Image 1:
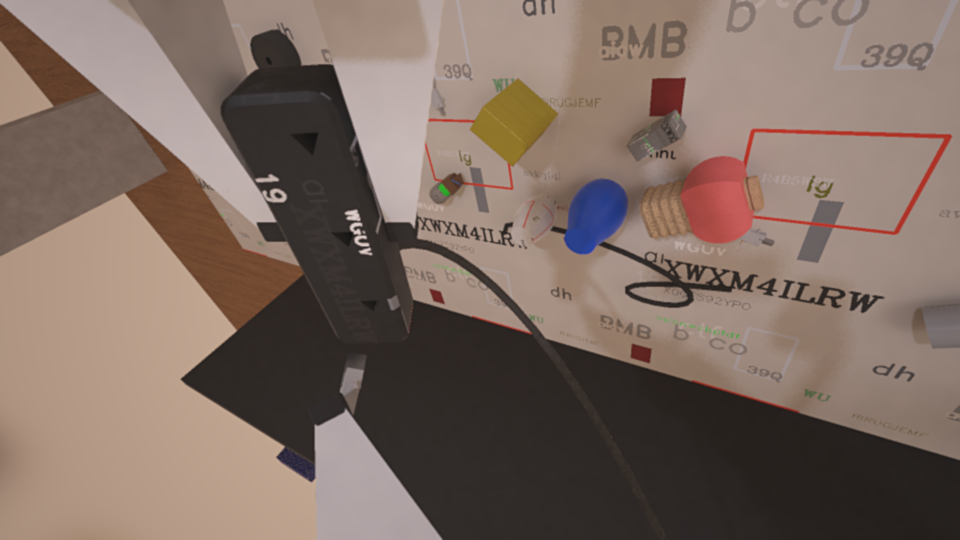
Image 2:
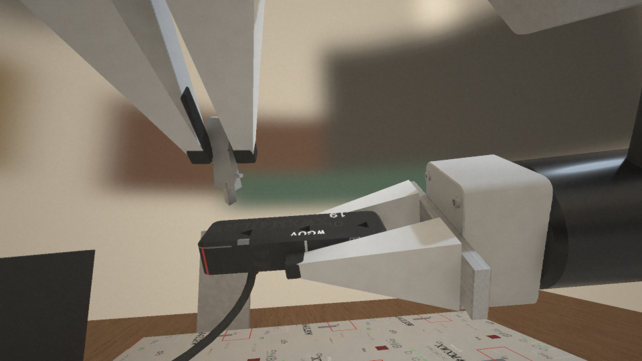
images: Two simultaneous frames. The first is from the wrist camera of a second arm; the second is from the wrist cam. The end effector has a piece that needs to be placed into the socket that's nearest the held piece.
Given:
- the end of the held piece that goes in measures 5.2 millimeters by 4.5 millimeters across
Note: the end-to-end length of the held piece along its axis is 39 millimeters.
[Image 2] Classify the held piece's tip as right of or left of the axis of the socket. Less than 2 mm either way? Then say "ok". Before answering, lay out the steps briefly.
Leading end at x=230, y=203, socket at x=247, y=232
Gap along the axis ≈ 14.1 mm
Pushed straight in, it lands at x=235, y=230
Its miss has a component of 11.8 px left
Scale that way ≈ 2.22 px/mm
Offset = 11.8 / 2.22 = 5.3 mm
Final answer: Left
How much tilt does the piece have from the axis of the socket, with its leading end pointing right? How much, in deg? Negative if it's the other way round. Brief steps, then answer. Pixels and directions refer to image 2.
Leading end at x=230, y=203
30 mm back along its center line: x=221, y=139
If it were straight, that would be at x=219, y=138
The difference has a component of 2.1 px right
At about 2.47 px/mm, that's 2.1 / 2.47 = 0.9 mm
Its tail end leans asin(0.9 / 30) = 2° that way, so its leading end points left
Final answer: -2
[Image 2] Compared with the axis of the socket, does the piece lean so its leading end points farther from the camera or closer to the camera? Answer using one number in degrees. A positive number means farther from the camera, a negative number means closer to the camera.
3
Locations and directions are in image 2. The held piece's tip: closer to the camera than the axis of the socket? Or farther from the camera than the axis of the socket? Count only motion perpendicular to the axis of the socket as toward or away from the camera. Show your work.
Image 2: leading end at x=230, y=203, socket at x=247, y=232
Image 1: leading end at x=356, y=356, socket at x=371, y=304
Let g be the gap along the axis, d the offset away from image 2's camera, and s the offset to the right in image 2
s ≈ -5.3 mm
In image 2 it looks 14.8 mm out along the axis: 0.89 g + 0.45 d + 0.01 s = 14.8
In image 1 it looks -0.5 mm across the axis (right is positive): -0.77 d - 0.64 s = -0.5
Solving: g = 14.1 mm, d = 5.1 mm
Final answer: Farther
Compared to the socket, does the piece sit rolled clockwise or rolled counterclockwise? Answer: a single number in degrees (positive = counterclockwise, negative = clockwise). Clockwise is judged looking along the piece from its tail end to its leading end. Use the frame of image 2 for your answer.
-25
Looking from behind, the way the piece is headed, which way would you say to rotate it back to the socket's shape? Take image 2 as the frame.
Counterclockwise.
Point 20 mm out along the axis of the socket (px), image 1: x=357, y=361
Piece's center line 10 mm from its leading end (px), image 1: x=350, y=386
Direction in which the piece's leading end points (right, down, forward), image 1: [-0.04, -0.68, 0.73]
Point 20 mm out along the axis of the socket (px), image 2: x=241, y=192
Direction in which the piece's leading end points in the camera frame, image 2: [0.01, 0.93, 0.36]
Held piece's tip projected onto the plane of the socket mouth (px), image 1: x=366, y=318
